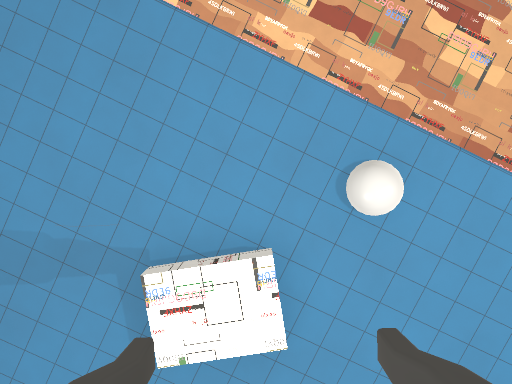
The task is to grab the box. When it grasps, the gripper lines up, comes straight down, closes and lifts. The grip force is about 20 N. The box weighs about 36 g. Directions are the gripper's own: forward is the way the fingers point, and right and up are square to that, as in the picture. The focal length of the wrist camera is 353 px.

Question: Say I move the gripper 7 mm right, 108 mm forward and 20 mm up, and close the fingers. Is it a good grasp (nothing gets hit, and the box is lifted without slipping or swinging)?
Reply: No

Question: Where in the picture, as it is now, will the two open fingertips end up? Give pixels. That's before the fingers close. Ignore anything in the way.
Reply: [204, 248] and [336, 243]

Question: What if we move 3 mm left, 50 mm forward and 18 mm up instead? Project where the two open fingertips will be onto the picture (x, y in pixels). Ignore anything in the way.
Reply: [172, 277] and [342, 270]

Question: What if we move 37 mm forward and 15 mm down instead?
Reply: [175, 344] and [354, 337]
